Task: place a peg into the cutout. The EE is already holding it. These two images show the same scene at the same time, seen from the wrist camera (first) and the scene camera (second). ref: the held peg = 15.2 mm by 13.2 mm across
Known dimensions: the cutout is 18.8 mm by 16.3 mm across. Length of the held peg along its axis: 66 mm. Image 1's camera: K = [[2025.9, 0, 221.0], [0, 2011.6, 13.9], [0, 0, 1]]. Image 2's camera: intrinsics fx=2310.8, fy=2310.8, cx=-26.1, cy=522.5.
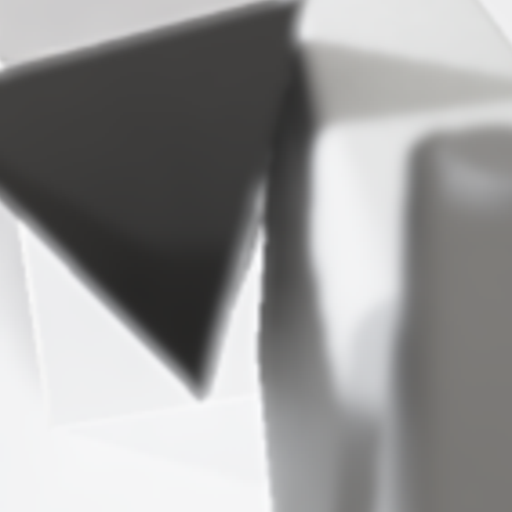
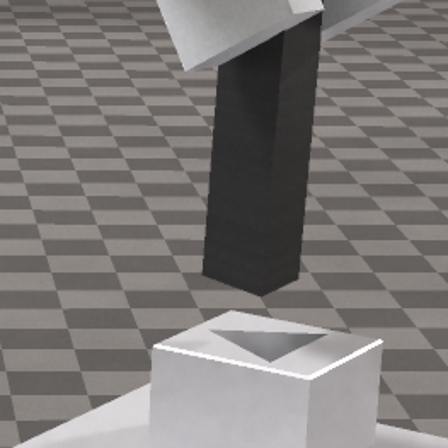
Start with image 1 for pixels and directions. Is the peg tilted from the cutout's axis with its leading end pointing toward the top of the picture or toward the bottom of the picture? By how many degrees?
up, 0.3 degrees
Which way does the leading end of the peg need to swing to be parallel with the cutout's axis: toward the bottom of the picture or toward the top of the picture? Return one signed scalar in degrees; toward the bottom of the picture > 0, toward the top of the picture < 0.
0.3
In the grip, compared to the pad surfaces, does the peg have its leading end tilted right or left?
right
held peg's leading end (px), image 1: [177, 268]
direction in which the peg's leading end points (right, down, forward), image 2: [-0.04, 0.94, 0.33]
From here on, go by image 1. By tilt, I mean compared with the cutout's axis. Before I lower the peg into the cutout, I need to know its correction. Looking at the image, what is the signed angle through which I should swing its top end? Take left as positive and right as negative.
-2.8°
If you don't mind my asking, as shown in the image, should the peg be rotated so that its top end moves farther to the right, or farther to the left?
Its top end should move 2.8° farther to the right.
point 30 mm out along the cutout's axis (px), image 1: [207, 168]
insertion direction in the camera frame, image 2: [-0.01, 0.93, 0.37]
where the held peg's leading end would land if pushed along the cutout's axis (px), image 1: [174, 275]
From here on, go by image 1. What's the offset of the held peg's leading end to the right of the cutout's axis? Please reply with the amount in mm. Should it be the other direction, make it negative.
-1.1
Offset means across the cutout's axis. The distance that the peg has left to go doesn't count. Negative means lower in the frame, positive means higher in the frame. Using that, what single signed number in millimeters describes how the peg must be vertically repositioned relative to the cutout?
+4.3 mm
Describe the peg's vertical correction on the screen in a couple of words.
Move it up
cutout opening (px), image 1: [189, 215]
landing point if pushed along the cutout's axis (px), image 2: [250, 334]
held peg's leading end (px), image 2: [253, 283]
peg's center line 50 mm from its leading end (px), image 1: [151, 200]
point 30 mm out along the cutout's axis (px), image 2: [280, 149]
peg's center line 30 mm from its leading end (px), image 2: [270, 89]
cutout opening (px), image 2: [268, 341]
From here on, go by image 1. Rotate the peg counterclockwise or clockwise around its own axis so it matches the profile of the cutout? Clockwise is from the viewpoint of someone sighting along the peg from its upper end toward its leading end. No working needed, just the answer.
clockwise
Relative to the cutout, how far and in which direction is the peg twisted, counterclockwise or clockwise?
It's twisted 5.9° counterclockwise.
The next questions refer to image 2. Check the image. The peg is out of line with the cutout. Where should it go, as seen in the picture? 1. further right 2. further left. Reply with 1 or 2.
1
